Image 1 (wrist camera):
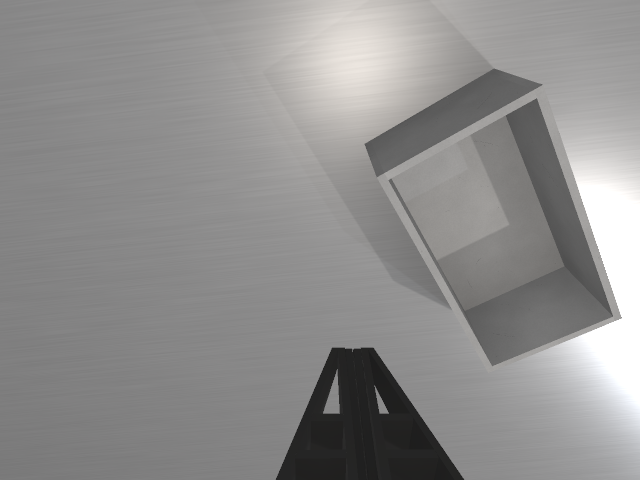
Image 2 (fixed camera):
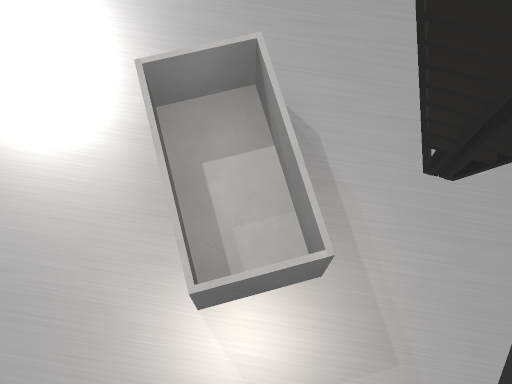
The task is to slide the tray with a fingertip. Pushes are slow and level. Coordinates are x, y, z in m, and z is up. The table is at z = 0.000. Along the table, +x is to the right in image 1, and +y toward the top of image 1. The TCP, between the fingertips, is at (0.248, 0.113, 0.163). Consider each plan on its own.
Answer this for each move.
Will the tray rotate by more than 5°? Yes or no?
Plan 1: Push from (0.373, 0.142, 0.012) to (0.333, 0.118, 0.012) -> Yes
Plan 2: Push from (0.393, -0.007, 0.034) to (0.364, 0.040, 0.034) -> No
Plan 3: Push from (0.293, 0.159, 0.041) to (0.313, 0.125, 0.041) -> No
